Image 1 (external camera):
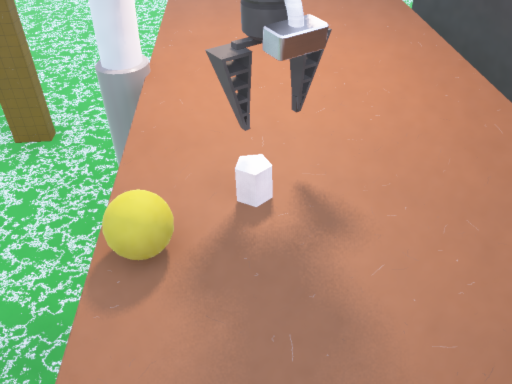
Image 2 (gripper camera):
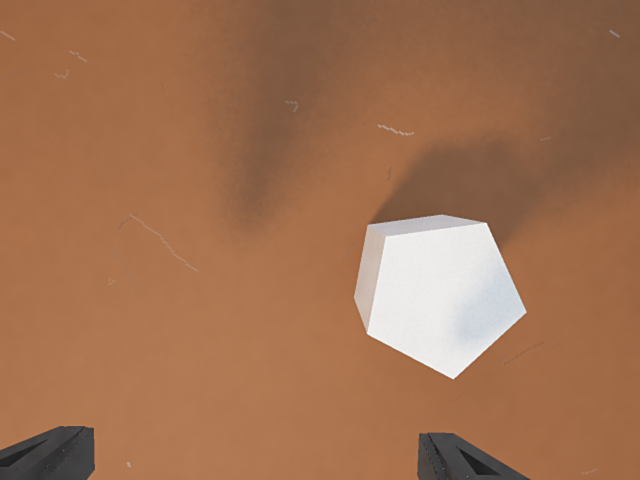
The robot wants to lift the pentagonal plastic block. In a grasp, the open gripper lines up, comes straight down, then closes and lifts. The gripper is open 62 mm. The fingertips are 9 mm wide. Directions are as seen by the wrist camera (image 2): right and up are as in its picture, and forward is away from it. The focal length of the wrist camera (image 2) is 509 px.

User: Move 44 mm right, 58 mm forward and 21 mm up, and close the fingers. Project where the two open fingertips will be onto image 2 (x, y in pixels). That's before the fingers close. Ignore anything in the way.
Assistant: [322, 303] and [525, 307]

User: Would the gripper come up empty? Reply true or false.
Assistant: false

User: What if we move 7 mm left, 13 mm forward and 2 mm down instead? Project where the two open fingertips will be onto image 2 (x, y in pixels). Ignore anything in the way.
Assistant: [90, 433] and [376, 438]
